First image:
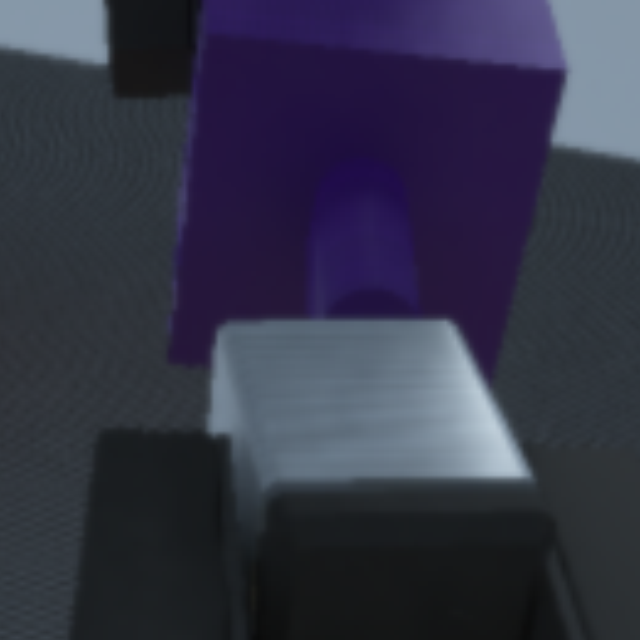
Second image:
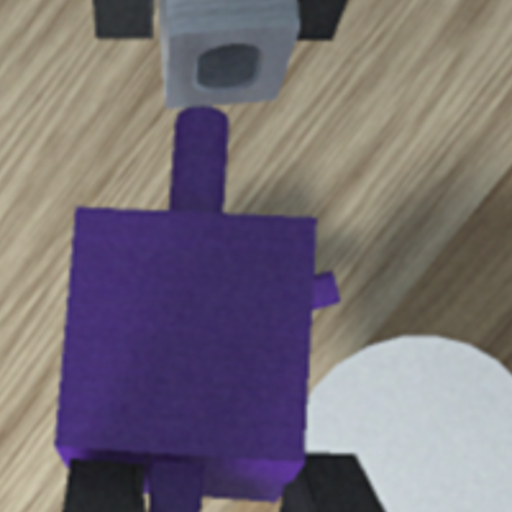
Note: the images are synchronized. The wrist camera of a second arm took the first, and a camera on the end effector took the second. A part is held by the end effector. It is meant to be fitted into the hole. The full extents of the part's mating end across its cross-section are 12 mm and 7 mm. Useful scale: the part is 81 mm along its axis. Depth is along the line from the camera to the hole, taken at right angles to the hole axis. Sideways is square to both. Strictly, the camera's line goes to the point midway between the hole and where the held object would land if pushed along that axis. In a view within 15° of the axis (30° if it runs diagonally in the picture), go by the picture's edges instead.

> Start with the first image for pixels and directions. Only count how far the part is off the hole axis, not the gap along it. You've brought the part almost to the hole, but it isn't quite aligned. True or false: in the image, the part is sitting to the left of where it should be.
False

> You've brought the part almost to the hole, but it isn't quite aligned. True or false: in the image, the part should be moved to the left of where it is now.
True

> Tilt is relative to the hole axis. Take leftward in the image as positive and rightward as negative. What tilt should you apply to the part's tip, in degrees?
-10°

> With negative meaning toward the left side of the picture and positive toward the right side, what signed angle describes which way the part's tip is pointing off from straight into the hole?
-10°

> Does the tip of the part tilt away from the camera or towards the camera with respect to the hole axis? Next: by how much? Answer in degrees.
2° away

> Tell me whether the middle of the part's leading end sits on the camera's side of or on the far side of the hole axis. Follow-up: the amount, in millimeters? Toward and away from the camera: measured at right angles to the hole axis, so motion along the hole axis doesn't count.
1.1 mm to the camera's side

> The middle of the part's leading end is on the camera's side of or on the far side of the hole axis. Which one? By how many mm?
1.1 mm to the camera's side

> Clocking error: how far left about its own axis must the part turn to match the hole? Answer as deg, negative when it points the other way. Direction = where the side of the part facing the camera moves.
2

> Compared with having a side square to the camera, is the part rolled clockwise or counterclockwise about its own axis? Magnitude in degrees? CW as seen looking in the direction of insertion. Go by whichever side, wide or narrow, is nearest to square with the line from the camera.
12° counterclockwise
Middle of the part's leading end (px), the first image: (365, 356)
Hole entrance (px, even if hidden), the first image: (324, 459)
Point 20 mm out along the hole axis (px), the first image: (277, 322)
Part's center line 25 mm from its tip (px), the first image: (352, 183)
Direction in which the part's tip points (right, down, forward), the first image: [-0.05, 0.62, -0.78]
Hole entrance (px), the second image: (227, 70)
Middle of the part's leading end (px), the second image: (201, 129)
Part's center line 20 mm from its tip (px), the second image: (191, 276)
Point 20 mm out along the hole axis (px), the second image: (238, 217)
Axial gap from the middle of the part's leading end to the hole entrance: 9.0 mm
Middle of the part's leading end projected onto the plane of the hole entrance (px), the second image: (196, 61)
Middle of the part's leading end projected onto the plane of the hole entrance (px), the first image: (391, 419)

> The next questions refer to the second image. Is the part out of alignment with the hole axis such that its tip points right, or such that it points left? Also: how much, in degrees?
8° right

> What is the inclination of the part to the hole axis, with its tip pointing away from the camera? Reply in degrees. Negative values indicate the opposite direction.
7

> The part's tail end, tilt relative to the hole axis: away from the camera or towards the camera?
Towards
